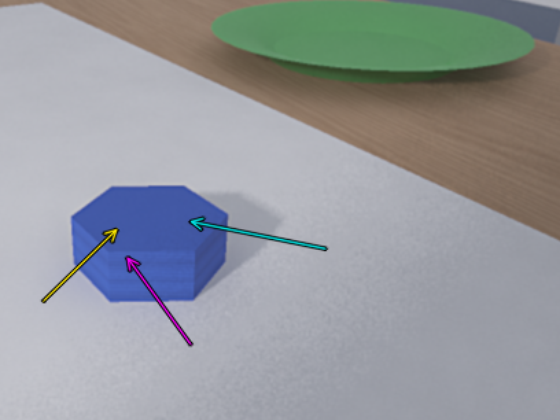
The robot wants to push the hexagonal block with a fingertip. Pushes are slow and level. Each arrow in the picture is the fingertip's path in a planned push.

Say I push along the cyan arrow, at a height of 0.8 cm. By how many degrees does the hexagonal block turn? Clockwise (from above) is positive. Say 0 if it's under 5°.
-21
